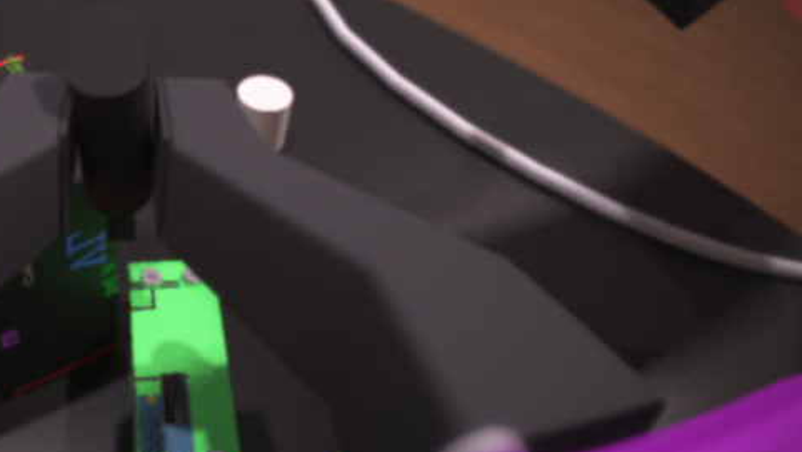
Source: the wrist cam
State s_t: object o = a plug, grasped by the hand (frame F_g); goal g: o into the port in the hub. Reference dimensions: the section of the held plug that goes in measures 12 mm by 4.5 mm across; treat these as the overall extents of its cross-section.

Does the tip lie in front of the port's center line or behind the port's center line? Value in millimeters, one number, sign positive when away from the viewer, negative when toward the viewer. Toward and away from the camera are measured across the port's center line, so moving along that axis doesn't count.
9.0
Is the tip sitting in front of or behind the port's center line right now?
Behind
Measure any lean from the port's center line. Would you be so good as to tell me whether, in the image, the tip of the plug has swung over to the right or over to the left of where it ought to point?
It has swung 2° over to the right.
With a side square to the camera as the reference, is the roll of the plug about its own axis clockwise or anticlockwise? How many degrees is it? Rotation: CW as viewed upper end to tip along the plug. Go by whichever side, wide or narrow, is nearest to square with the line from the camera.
5° clockwise
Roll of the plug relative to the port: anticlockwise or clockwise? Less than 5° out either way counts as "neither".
neither
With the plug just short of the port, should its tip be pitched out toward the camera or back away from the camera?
Out toward the camera
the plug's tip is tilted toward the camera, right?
no
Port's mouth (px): [175, 398]
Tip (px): [123, 212]
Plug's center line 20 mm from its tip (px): [116, 135]
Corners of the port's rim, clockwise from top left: [162, 375], [183, 374], [188, 422], [166, 423]
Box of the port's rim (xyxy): [162, 374, 188, 423]
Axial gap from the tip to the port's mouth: 52.9 mm
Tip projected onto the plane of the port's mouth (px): [121, 360]
